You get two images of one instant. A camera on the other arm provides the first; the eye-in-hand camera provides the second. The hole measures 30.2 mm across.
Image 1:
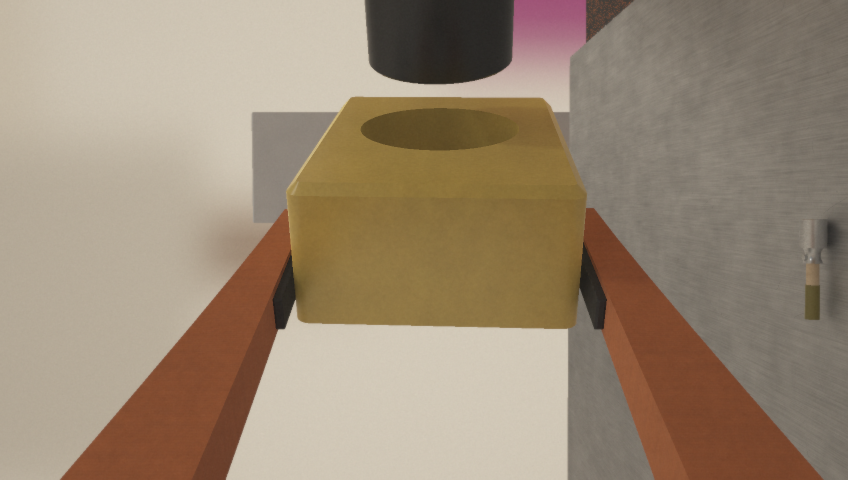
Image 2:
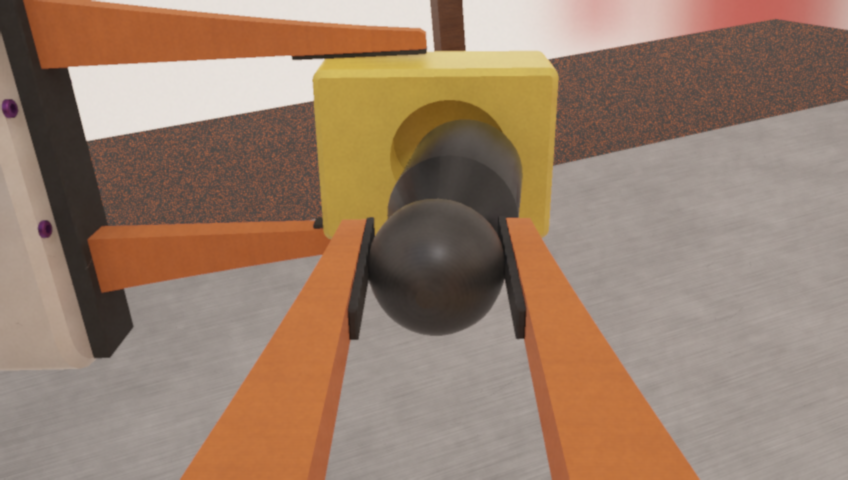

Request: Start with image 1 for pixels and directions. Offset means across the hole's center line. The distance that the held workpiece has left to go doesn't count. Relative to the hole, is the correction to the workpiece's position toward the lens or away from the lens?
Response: Toward the lens
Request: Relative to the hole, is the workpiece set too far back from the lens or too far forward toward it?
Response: Too far back from the lens, 3.9 mm.
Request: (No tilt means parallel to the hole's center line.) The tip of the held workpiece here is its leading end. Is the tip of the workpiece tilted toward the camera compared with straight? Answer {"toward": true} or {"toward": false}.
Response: {"toward": false}
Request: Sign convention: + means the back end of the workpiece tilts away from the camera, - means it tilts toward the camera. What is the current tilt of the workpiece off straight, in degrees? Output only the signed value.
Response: -8
